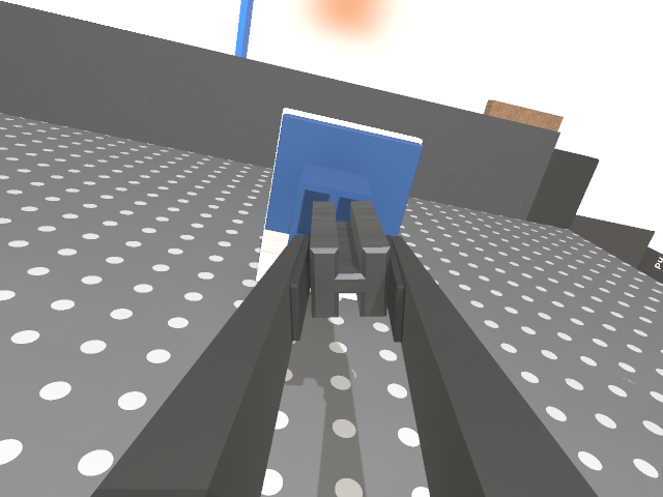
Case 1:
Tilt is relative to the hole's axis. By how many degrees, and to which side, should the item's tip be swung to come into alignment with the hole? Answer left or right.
2 degrees, right
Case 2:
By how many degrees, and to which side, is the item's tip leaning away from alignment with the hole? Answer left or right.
2 degrees, left
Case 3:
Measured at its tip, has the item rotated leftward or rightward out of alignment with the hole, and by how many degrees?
Leftward, 2°
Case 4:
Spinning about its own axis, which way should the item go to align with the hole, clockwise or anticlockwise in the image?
It should go clockwise.
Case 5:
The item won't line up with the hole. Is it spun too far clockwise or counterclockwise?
It's spun 12° too far counterclockwise.
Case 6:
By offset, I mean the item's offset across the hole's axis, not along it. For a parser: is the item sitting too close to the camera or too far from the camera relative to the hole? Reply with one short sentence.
It is too close to the camera.
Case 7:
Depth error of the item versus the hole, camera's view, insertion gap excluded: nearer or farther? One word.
nearer
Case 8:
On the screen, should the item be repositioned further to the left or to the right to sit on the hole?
It should be repositioned further to the left.
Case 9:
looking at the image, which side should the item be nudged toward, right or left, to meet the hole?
left
